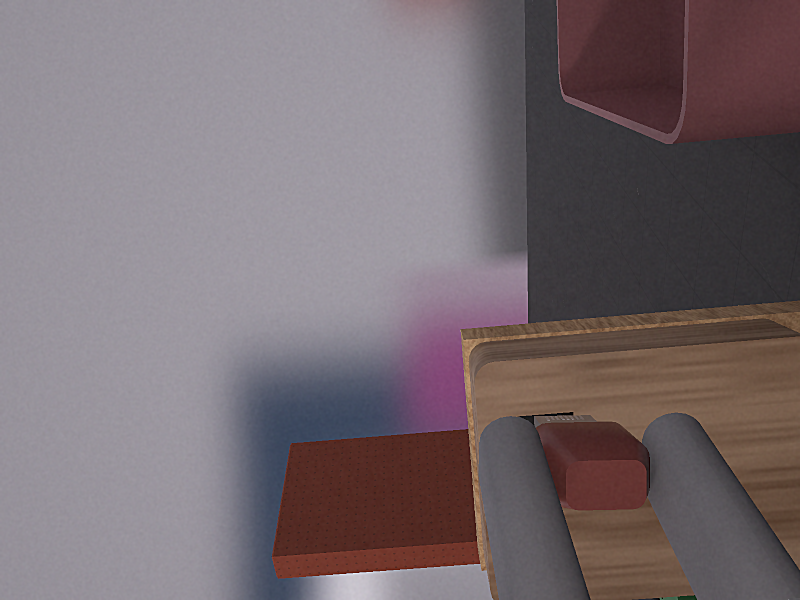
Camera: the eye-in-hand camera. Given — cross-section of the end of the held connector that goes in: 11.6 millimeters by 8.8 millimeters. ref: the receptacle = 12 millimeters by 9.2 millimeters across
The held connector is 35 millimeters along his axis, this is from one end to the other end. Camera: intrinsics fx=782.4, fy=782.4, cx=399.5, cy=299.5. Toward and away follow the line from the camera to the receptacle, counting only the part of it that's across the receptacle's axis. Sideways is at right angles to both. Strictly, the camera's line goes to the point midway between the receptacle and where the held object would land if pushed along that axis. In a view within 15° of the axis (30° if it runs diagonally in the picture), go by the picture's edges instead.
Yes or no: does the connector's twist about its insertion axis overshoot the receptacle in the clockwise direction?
Yes
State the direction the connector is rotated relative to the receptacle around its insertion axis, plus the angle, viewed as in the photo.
clockwise, 3.8°
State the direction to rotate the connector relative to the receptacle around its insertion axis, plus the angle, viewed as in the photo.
counterclockwise, 3.8°
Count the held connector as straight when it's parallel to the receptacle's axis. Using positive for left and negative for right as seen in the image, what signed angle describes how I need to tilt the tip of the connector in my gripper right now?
-3.3°
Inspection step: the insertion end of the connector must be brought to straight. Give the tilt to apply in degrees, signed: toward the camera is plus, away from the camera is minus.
4.6°
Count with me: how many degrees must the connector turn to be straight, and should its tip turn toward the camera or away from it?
4.6 degrees, toward the camera.
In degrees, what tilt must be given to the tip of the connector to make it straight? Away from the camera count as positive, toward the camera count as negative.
-4.6°
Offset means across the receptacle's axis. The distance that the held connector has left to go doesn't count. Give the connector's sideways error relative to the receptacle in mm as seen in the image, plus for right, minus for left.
+2.8 mm
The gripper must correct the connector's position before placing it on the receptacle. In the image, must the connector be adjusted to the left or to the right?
To the left
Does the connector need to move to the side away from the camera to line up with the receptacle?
Yes
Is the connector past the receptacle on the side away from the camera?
No
